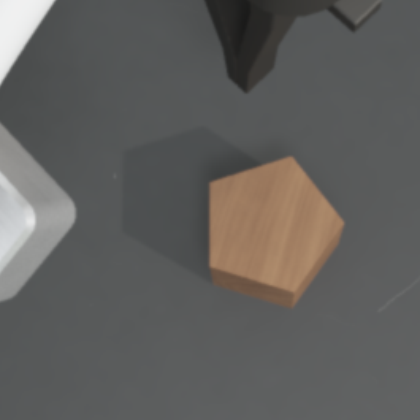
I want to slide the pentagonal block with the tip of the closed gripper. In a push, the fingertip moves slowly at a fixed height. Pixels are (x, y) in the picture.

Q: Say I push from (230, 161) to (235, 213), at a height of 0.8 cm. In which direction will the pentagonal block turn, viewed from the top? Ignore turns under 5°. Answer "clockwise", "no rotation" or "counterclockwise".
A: counterclockwise
